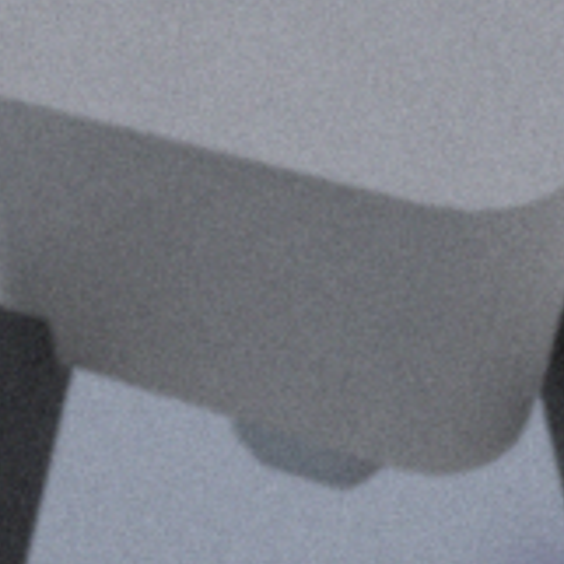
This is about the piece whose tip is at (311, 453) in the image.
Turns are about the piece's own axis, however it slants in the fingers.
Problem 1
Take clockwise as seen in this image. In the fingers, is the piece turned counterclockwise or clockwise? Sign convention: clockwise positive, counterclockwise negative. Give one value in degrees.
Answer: +21
